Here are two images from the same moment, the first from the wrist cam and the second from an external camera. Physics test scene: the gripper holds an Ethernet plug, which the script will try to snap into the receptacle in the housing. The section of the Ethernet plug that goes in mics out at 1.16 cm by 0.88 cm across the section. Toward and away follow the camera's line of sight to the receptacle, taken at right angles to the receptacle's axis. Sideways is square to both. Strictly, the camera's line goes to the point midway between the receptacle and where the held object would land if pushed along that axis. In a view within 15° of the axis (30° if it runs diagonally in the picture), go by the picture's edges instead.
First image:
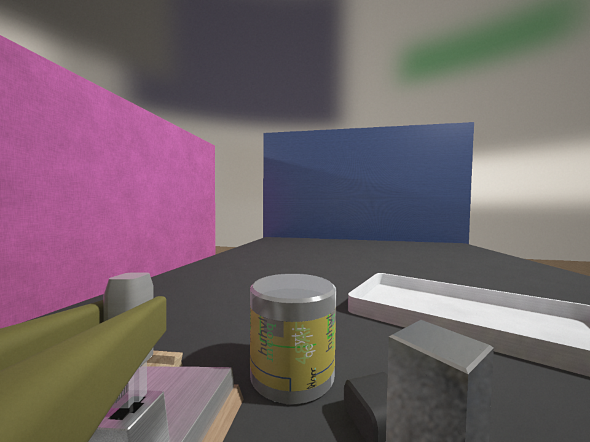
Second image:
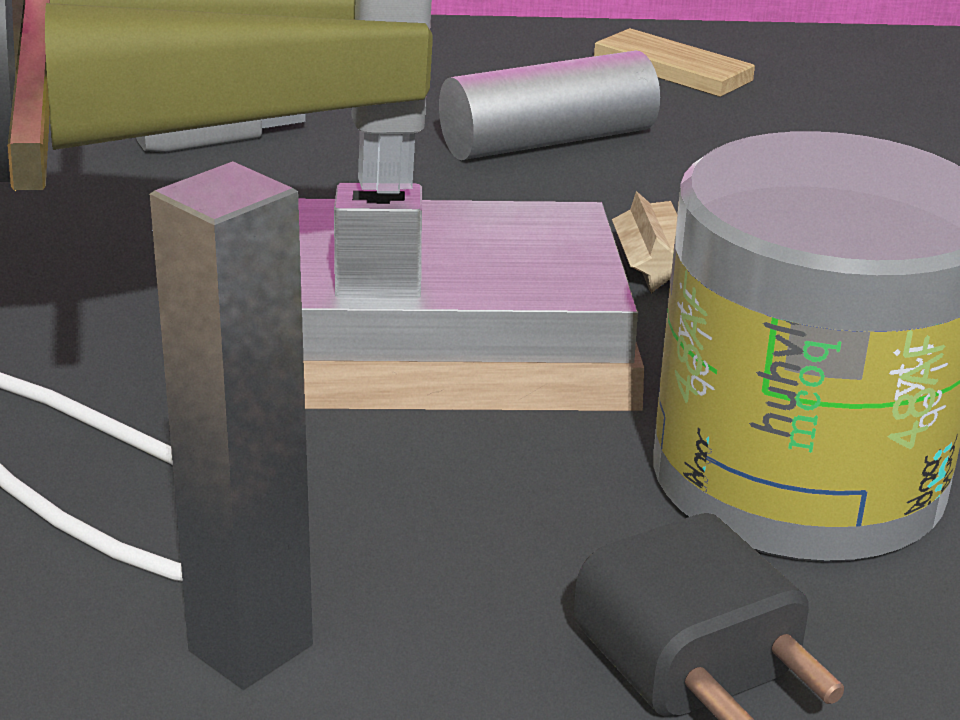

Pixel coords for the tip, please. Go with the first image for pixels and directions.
[130, 398]
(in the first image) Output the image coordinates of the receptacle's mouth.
[127, 407]
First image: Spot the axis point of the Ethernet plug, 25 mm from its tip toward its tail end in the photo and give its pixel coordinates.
[130, 338]
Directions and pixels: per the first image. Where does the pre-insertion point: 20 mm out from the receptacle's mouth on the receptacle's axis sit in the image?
[122, 360]
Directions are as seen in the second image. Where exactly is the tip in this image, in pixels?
[385, 184]
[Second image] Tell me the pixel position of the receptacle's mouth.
[378, 195]
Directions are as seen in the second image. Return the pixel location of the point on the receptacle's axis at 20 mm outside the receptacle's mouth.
[378, 111]
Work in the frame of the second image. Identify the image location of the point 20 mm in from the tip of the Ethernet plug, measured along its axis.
[388, 102]
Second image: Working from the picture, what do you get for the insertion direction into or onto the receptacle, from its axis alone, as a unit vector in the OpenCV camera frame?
[-0.02, 0.91, 0.41]
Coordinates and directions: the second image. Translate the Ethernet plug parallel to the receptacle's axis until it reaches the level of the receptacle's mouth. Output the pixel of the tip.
[385, 195]
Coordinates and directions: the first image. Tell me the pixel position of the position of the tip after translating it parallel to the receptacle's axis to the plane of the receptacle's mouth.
[130, 404]
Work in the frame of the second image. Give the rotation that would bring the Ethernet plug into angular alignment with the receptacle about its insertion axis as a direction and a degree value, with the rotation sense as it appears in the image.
clockwise 10 deg
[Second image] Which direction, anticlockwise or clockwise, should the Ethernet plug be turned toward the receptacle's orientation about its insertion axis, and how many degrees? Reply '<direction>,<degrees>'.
clockwise,10
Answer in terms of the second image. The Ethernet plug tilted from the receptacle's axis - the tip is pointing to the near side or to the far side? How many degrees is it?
6 deg to the far side
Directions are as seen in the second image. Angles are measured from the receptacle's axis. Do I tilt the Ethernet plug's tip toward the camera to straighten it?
Yes.
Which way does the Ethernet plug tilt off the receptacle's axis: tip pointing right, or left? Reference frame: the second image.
left
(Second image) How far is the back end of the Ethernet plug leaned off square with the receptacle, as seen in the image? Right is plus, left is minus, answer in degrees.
2°
